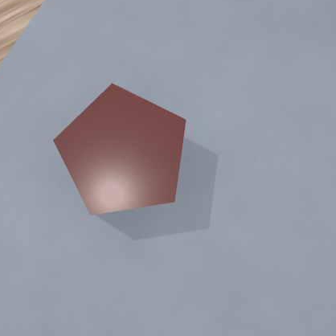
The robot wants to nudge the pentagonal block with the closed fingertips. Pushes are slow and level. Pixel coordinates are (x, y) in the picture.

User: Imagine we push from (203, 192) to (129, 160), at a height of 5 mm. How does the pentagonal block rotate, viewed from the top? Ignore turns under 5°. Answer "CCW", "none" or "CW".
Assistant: none
